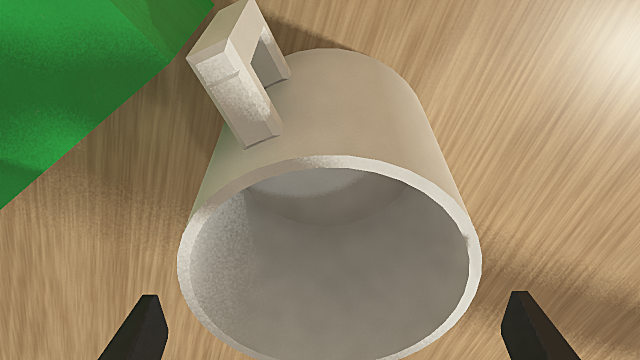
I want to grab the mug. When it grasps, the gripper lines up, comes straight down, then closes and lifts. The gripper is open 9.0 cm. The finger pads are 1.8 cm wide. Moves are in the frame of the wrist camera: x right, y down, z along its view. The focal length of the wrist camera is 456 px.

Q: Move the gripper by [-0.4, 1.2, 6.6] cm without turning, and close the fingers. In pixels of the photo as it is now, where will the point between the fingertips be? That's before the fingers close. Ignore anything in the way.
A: [319, 292]

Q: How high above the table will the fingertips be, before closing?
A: 4.4 cm

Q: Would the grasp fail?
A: Yes

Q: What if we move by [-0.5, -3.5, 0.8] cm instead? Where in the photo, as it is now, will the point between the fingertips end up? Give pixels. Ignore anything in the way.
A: [315, 177]

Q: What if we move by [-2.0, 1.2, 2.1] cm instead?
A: [267, 332]

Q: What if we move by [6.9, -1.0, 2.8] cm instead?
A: [543, 256]

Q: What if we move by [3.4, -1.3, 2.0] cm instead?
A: [443, 251]
